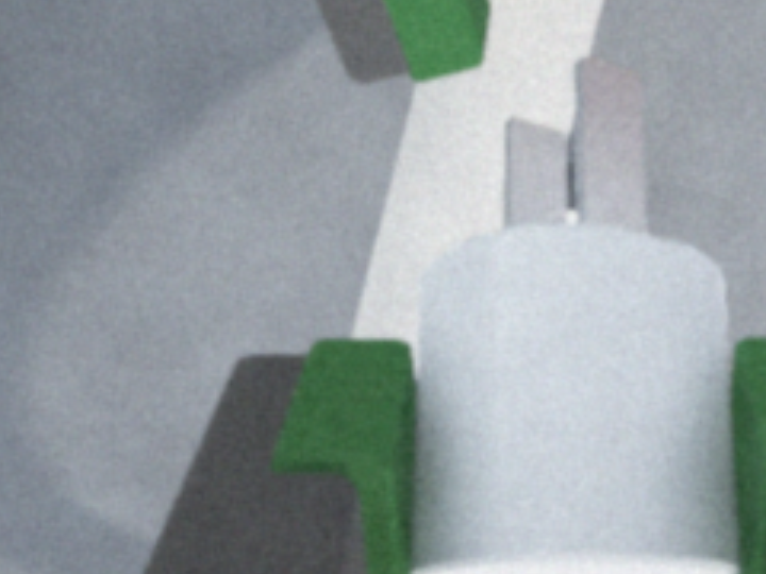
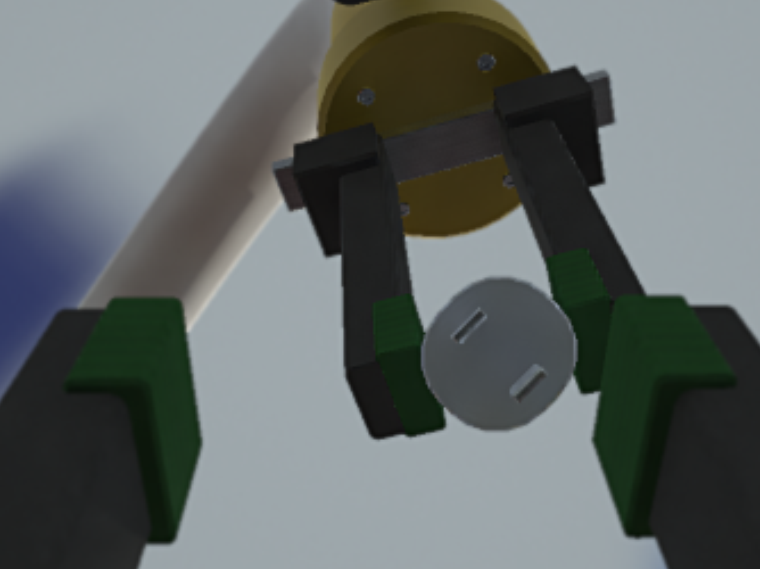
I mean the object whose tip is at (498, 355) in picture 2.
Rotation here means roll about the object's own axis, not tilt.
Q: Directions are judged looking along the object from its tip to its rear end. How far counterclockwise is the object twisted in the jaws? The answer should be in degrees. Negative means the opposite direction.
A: 31.2
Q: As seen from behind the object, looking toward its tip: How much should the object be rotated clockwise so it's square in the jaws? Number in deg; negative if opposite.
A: -31.2
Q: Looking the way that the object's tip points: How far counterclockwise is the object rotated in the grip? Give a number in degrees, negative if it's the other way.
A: -31.2
